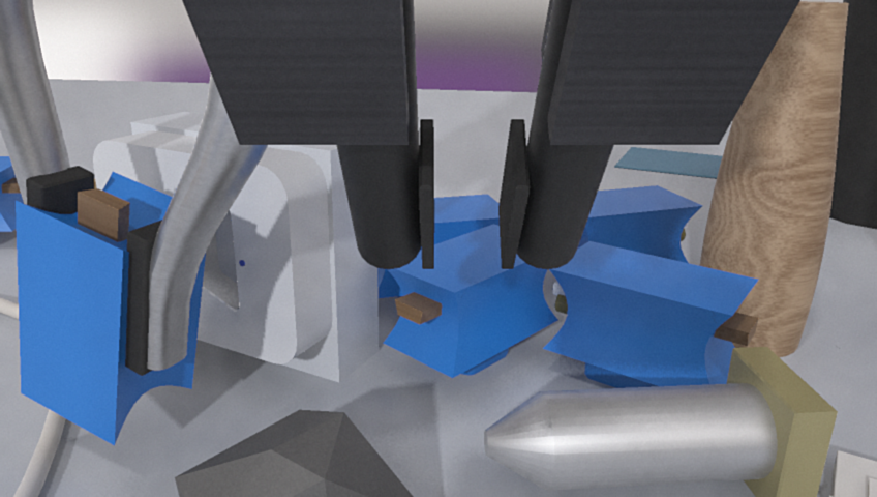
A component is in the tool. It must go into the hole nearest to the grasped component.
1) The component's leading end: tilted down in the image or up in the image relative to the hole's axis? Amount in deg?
3° up
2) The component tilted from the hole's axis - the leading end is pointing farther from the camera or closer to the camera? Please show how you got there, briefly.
Leading end at (180, 271)
30 mm back along its center line: (93, 315)
If it were straight, that would be at (85, 312)
The difference has a component of 5.6 px closer to the camera
At about 2.36 px/mm, that's 5.6 / 2.36 = 2.4 mm
Its tail end leans asin(2.4 / 30) = 5° that way, so its leading end points farther from the camera
Final answer: farther
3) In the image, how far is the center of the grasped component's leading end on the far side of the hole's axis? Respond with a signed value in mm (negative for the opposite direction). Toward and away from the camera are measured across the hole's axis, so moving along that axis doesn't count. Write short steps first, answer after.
Leading end at (180, 271), hole at (212, 255)
Gap along the axis ≈ 13.8 mm
Pushed straight in, it lands at (216, 255)
Its miss has a component of 3.1 px closer to the camera
Scale that way ≈ 2.3 px/mm
Offset = 3.1 / 2.3 = 1.3 mm
Final answer: -1.3
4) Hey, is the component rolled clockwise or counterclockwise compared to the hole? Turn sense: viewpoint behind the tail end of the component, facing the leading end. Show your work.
Across its leading end, its midline runs from (176, 315) to (184, 224)
Matched to the hole, that would run from (186, 318) to (173, 221)
So it's rolled about 14° clockwise
Final answer: clockwise
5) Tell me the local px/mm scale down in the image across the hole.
3.4
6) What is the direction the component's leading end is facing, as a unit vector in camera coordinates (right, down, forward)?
[0.38, -0.32, 0.86]
